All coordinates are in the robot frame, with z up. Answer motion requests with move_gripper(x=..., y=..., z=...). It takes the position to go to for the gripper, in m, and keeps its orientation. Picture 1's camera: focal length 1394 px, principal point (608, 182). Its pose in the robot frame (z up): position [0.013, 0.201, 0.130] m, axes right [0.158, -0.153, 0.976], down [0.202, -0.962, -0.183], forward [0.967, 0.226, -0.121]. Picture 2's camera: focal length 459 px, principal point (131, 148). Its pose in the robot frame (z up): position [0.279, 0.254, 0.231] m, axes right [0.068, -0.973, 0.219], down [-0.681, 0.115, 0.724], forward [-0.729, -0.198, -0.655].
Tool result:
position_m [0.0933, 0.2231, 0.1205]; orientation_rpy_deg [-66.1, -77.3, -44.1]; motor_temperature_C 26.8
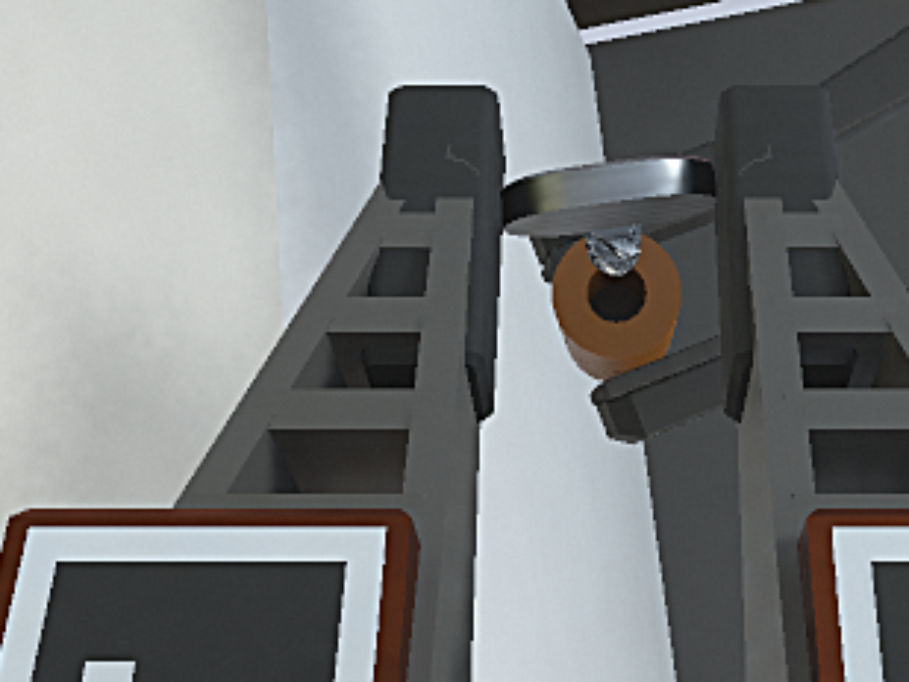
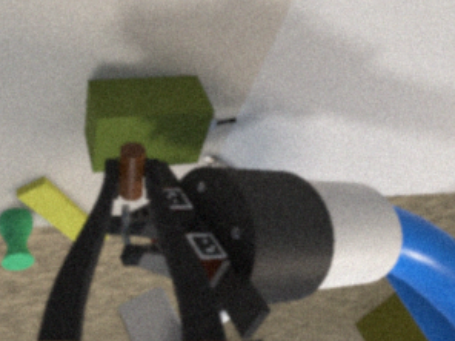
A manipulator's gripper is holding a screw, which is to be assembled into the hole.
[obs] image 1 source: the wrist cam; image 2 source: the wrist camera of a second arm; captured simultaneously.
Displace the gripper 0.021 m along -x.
move_gripper(x=0.0723, y=0.2231, z=0.1205)
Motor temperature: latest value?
26.8 C
